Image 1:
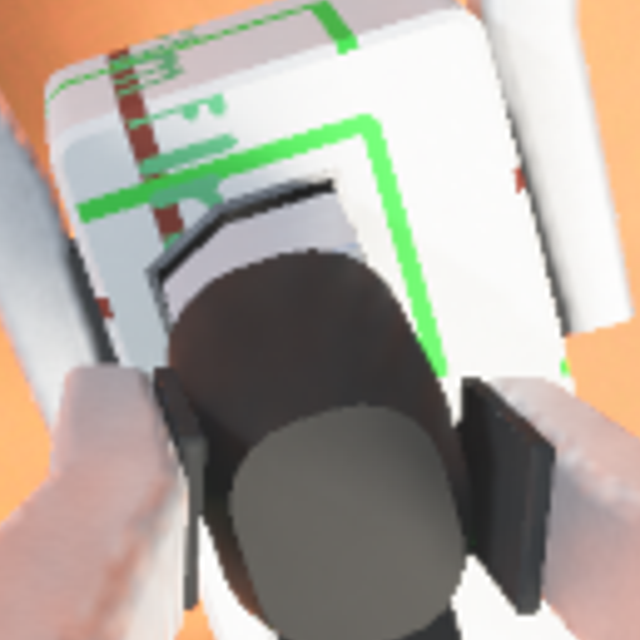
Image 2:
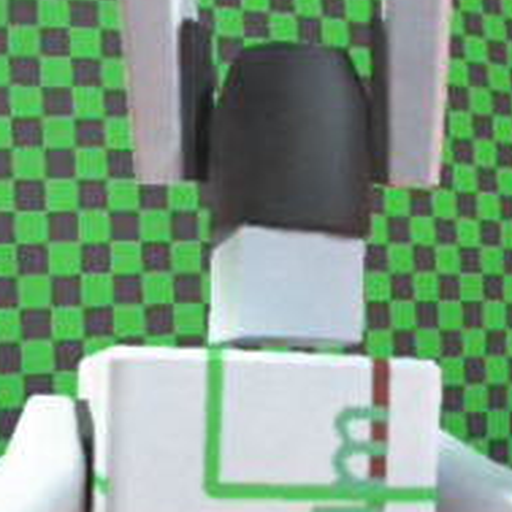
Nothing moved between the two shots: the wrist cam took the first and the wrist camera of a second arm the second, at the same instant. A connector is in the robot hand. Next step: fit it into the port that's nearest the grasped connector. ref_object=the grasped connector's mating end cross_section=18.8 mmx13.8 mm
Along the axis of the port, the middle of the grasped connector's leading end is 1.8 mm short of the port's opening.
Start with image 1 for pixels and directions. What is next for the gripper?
It's lined up and straight, so slide it straight in.
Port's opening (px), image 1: (275, 324)
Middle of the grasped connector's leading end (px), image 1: (278, 333)
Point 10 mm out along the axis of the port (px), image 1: (293, 376)
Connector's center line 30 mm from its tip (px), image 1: (344, 518)
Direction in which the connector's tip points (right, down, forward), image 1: [-0.08, -0.45, 0.89]
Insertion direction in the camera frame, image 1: [-0.08, -0.45, 0.89]
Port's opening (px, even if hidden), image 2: (284, 358)
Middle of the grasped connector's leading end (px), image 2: (284, 342)
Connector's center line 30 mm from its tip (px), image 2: (288, 80)
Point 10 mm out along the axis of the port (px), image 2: (286, 268)
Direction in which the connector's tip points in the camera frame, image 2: [-0.03, 1.00, 0.09]
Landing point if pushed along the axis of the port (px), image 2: (284, 358)
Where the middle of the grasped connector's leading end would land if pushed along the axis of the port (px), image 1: (275, 324)
